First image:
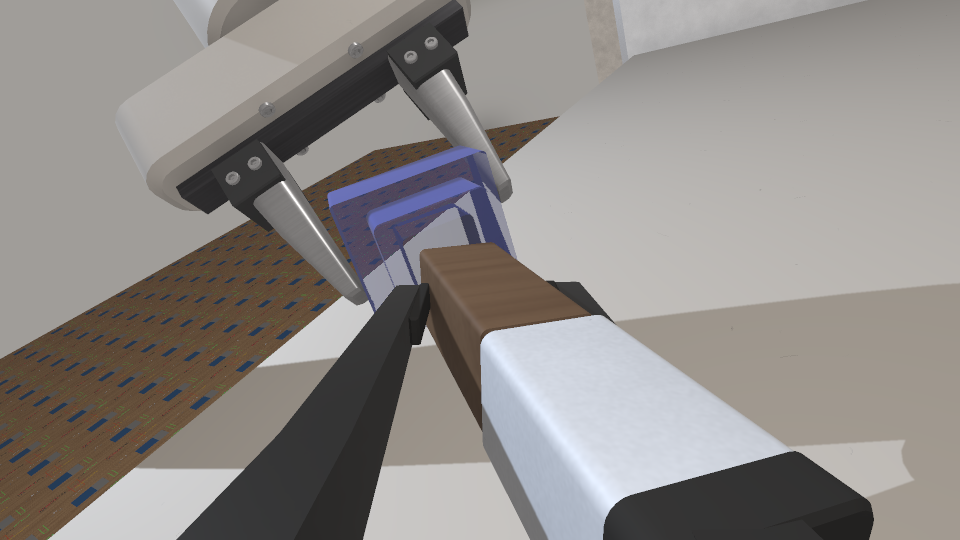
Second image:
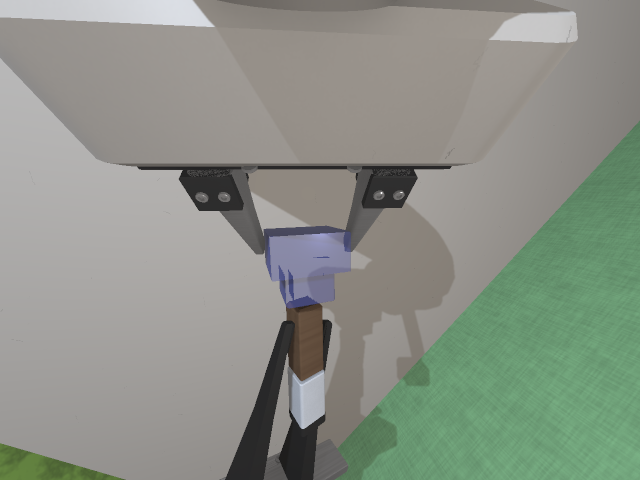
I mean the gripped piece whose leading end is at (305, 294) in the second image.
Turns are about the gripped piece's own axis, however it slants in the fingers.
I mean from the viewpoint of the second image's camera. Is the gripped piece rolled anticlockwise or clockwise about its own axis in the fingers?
Anticlockwise
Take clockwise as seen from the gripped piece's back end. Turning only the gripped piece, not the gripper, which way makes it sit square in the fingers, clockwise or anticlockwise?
Clockwise
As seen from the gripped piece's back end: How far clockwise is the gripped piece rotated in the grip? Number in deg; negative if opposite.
-15
